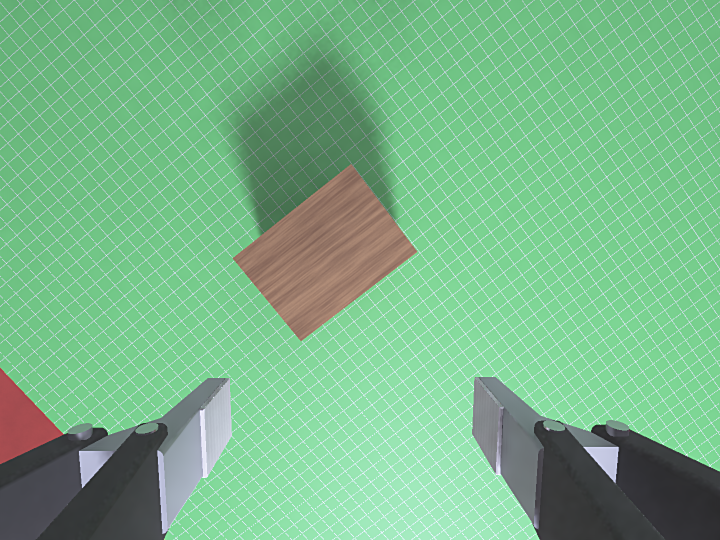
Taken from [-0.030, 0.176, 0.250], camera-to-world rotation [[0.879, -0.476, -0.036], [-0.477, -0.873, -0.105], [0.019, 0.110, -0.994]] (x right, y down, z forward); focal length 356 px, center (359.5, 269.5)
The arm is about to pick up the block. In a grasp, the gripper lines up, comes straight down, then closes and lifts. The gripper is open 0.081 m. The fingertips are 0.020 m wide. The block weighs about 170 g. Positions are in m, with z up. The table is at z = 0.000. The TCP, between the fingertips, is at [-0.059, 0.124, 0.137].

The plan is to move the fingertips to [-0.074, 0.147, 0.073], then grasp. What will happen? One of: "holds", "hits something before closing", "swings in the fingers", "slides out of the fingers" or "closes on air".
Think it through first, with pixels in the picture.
Open fingertips: [225, 321] and [385, 321]
Their height above the table: 0.073 m
Way in: clear.
Between the pads: nothing. They close 0.007 m short of it.
Answer: closes on air

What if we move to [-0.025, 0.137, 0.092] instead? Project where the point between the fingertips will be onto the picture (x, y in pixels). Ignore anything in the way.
[405, 300]

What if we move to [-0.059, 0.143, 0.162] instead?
[317, 393]

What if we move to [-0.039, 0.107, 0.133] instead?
[427, 417]

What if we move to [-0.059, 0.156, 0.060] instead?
[324, 287]
